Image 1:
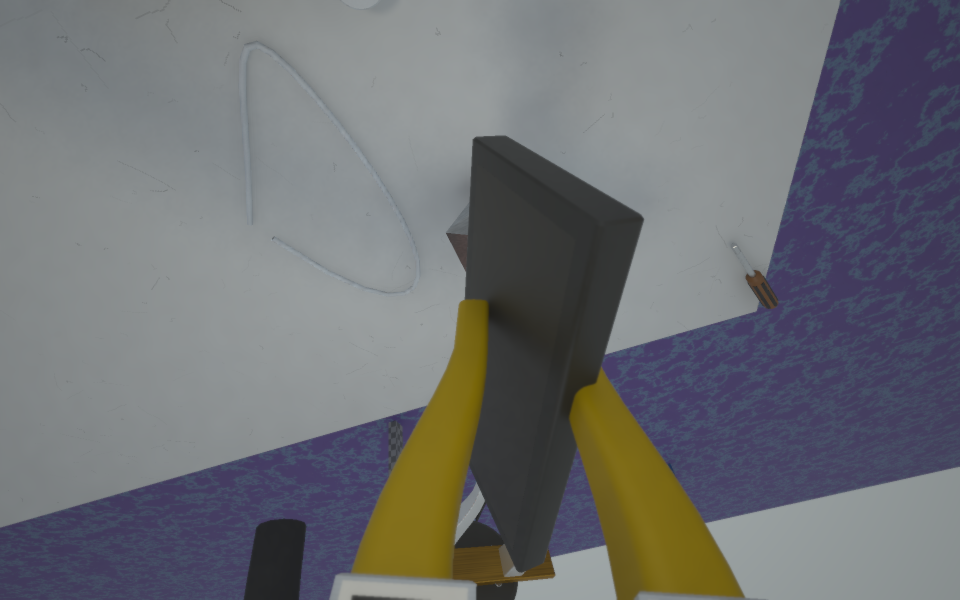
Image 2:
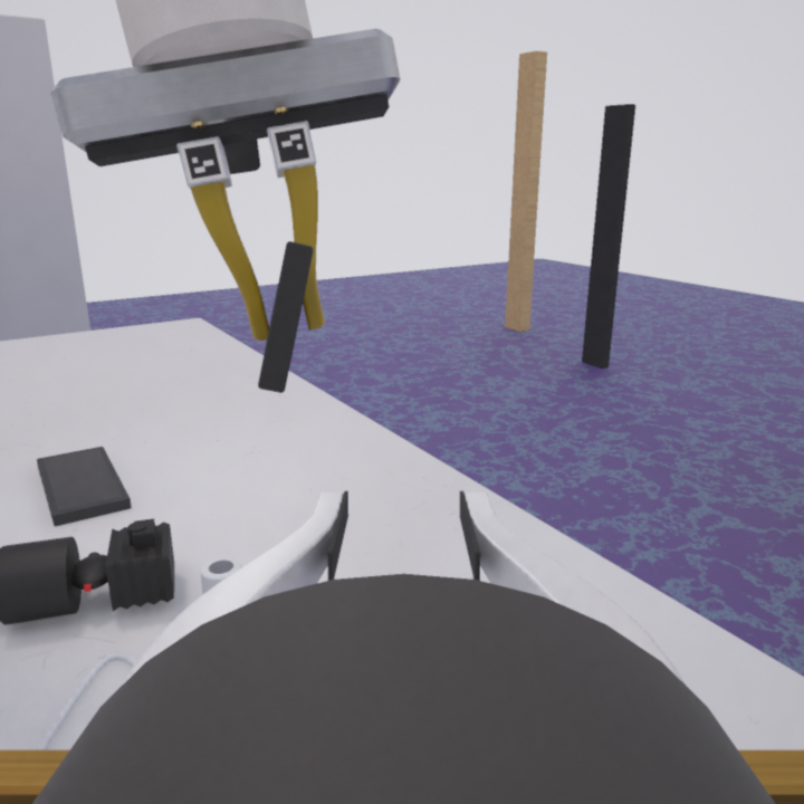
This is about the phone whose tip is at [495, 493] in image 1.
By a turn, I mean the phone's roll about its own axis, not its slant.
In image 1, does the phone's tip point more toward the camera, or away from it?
away
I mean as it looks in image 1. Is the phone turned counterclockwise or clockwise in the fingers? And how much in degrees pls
counterclockwise, 24.4°
